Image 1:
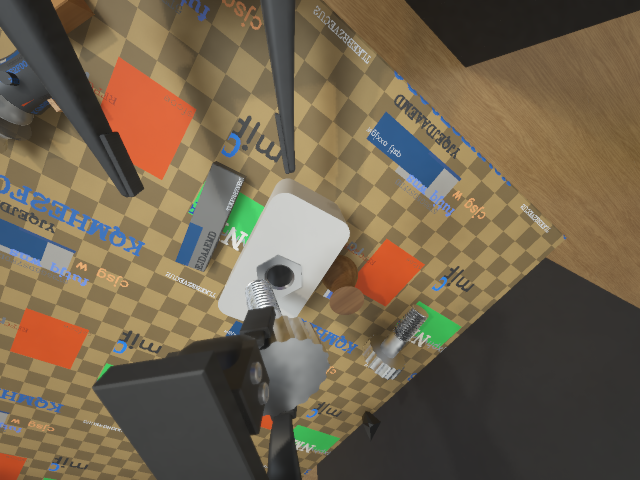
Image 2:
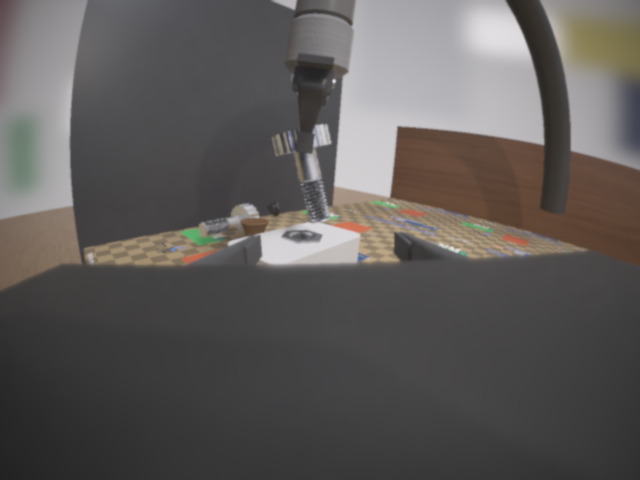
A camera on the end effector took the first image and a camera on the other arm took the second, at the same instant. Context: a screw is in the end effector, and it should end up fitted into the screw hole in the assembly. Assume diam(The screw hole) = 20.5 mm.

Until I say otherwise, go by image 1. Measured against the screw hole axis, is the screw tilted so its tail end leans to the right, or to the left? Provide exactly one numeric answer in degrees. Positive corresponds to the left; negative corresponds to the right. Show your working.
Tip at [258, 290]
50 mm back along its center line: [271, 336]
If it were straight, that would be at [245, 342]
The difference has a component of 24.1 px to the right
At about 1.79 px/mm, that's 24.1 / 1.79 = 13.5 mm
Its tail end leans asin(13.5 / 50) = 16° that way, so its tip points to the left
Final answer: -16
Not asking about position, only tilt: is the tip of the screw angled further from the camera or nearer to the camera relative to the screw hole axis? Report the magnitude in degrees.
further, 5 deg
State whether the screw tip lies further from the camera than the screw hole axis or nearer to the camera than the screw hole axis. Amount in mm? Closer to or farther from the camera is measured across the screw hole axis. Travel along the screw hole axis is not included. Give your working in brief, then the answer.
Image 1: tip at [258, 290], screw hole at [279, 277]
Image 2: tip at [319, 220], screw hole at [302, 235]
Let g be the gap along the axis, d the offset away from image 1's camera, and s the offset to the right in image 1
s ≈ -14.2 mm
In image 1 it looks 10.6 mm out along the axis: 0.54 g + 0.84 d + 0.05 s = 10.6
In image 2 it looks 14.2 mm out along the axis: 0.96 g + 0.27 d + 0.11 s = 14.2
Solving: g = 15.4 mm, d = 3.6 mm
Final answer: further, 3.6 mm
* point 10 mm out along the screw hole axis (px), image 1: [278, 284]
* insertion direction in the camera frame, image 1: [-0.10, -0.41, 0.91]
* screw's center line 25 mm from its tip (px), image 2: [313, 192]
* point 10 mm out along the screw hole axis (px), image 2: [303, 224]
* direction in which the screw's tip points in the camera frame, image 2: [0.21, 0.93, 0.29]
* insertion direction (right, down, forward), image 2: [-0.07, 0.95, 0.30]
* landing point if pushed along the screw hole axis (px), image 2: [318, 237]
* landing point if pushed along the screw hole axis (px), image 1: [260, 278]
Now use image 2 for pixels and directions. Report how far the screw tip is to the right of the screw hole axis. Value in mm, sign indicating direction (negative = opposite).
14.5
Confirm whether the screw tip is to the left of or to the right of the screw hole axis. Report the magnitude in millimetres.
right, 14.5 mm
